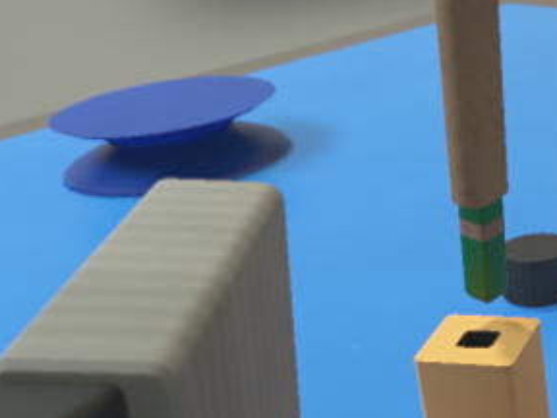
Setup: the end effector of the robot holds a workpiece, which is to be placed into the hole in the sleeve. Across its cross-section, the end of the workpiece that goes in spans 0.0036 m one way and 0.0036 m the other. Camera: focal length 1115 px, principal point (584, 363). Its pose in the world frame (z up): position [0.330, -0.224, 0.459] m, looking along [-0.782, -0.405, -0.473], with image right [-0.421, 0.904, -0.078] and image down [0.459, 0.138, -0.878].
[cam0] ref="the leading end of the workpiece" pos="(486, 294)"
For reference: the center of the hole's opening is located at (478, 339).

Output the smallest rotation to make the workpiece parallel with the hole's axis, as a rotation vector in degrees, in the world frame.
[7, -5, 0]
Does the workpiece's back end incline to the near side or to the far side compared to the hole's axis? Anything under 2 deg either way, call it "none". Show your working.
If it were straight, the workpiece would be seen about 66° from end-on
It's seen about 58° from end-on
Its back end leans 66 - 58 = 8° to the near side, so its leading end points to the far side
So: Near side
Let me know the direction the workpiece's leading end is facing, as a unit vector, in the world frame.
[-0.08, -0.11, -0.99]
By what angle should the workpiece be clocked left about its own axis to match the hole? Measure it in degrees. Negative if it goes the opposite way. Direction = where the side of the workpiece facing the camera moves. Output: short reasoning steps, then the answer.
Across its leading end, its midline runs from (476, 290) to (496, 298)
Matched to the hole, that would run from (474, 293) to (499, 296)
So it's rolled about 22° left
So: -22
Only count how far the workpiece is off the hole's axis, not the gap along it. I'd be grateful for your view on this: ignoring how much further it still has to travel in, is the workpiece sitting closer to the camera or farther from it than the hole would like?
farther
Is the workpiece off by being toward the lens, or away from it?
Away from the lens, 3.8 mm.
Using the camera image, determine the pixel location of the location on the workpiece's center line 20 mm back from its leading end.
(474, 117)
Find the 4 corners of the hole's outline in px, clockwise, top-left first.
(466, 329), (502, 331), (490, 348), (453, 347)
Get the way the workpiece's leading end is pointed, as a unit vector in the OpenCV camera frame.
[0.01, 0.82, 0.58]
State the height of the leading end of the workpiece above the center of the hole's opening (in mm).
3.2
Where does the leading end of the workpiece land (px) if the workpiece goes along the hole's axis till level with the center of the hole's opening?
(490, 321)
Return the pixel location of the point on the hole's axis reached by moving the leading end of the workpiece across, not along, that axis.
(474, 311)
